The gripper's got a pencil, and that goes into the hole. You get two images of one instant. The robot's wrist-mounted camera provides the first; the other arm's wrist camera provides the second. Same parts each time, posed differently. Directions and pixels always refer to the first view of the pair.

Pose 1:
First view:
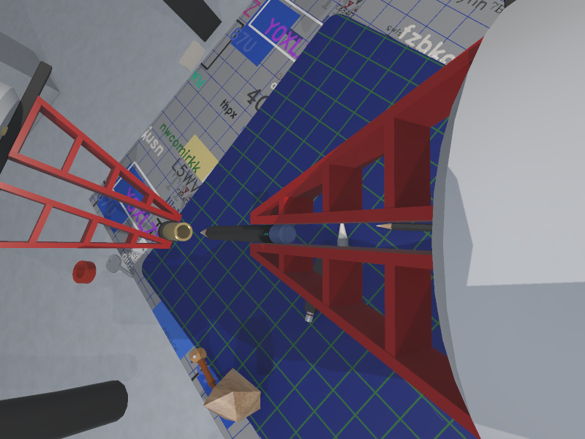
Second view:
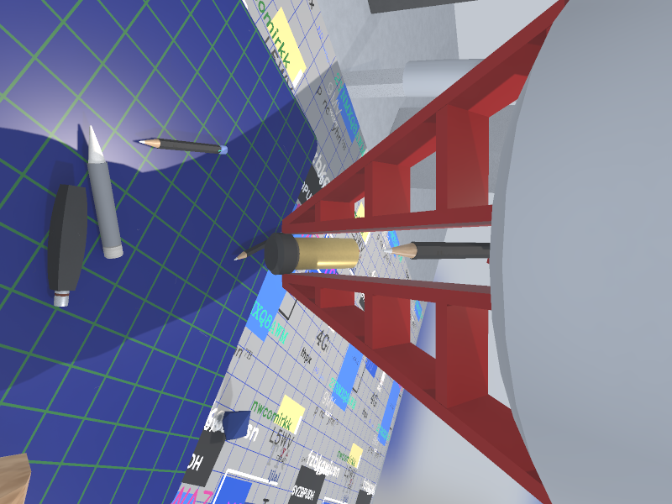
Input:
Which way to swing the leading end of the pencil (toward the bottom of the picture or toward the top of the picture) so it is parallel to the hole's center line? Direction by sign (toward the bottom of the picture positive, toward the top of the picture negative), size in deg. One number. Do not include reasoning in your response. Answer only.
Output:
0
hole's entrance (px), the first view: [183, 231]
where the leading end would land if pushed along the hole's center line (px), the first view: [189, 232]
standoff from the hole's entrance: 19.7 mm

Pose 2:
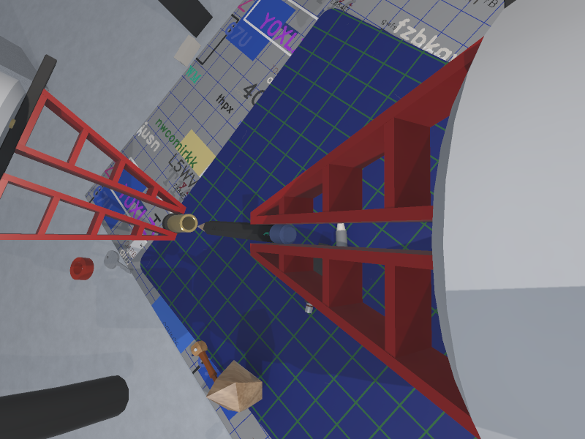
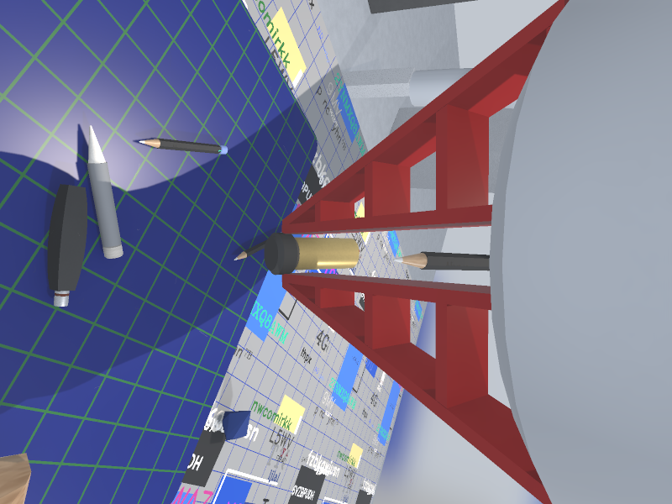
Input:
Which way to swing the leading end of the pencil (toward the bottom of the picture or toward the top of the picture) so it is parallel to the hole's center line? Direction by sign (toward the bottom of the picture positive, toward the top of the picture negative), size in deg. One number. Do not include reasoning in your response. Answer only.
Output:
2
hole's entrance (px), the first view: [189, 223]
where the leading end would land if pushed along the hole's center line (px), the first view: [186, 226]
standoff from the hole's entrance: 21.3 mm

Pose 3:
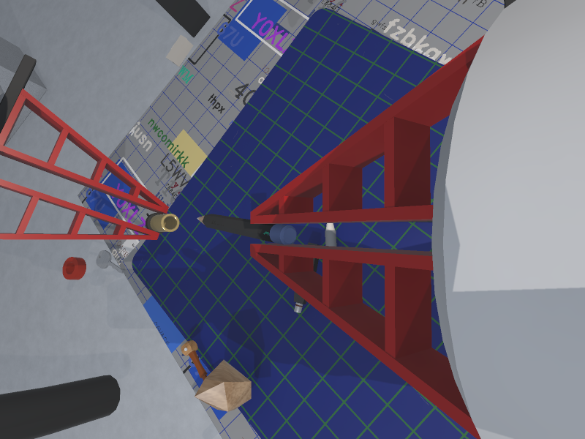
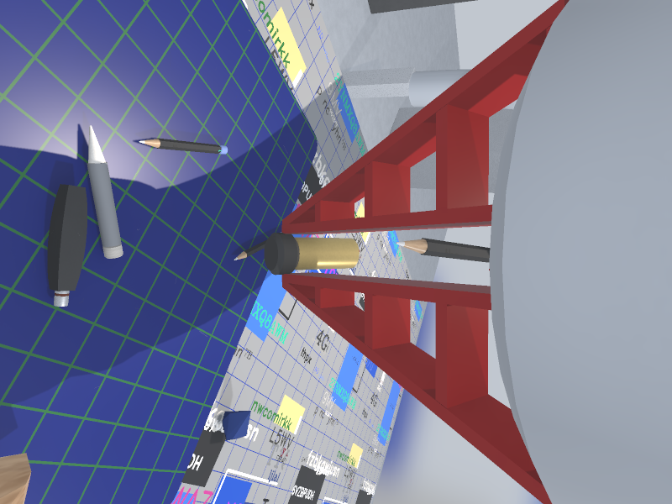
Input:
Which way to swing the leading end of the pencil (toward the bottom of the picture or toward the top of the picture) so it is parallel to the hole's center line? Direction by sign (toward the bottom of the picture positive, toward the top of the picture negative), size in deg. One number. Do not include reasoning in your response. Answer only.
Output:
6
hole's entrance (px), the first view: [170, 222]
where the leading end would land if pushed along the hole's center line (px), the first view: [181, 219]
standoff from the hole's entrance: 28.9 mm

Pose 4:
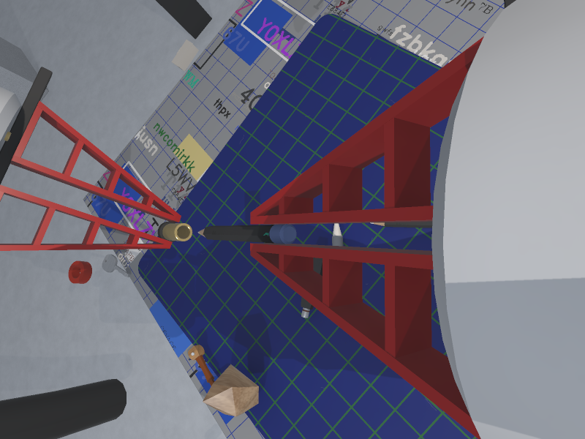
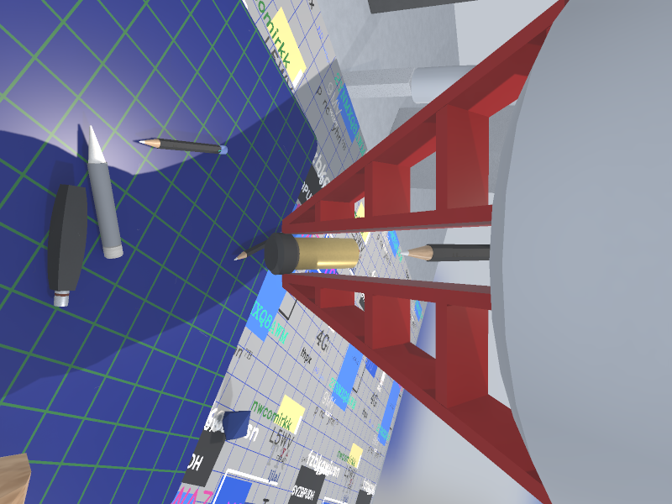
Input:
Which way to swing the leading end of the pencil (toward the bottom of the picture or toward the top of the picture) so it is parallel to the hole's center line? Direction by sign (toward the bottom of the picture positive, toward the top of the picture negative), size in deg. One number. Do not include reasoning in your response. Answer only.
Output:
0
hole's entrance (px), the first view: [183, 232]
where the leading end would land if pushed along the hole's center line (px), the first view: [183, 232]
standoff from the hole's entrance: 25.7 mm

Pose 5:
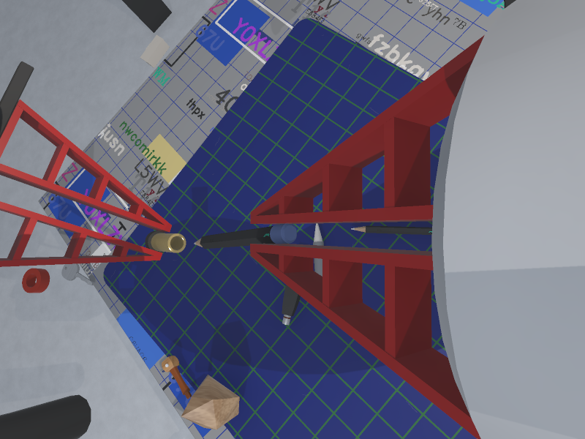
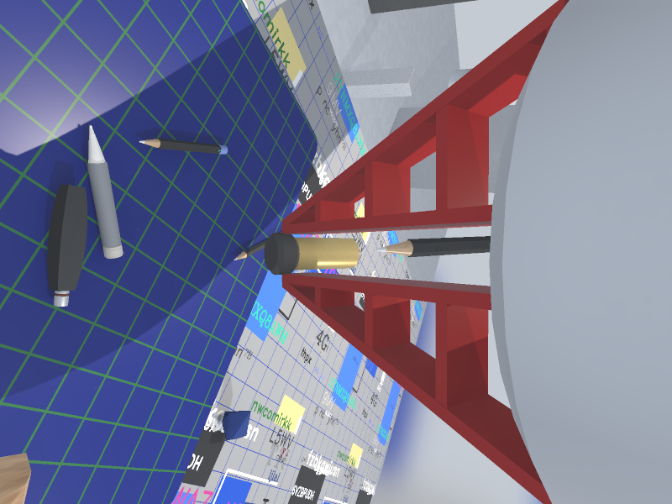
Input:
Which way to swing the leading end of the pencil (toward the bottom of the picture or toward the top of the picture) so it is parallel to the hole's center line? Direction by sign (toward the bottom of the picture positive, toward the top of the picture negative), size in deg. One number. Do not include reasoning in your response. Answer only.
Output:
-4
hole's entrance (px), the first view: [177, 243]
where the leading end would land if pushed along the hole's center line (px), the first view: [182, 242]
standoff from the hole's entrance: 15.7 mm

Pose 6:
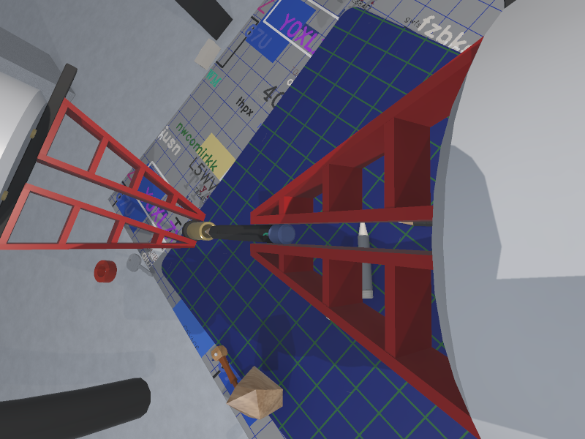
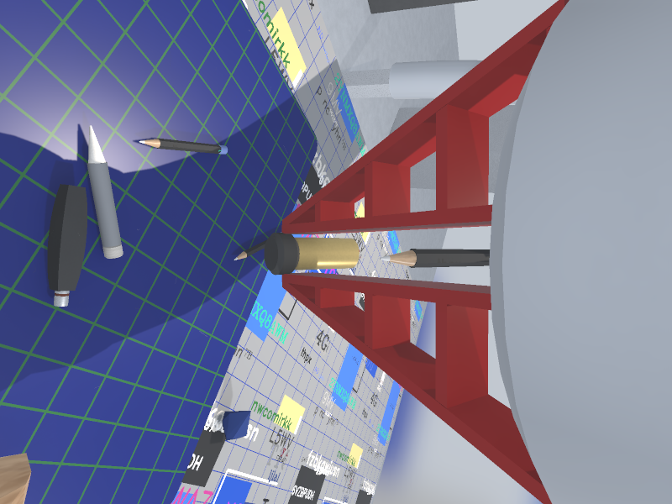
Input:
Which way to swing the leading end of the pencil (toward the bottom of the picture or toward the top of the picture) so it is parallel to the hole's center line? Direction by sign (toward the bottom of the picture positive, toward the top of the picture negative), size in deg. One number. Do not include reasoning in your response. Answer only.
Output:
0
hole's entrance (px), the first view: [208, 231]
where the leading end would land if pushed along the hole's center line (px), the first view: [199, 231]
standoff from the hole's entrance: 10.6 mm
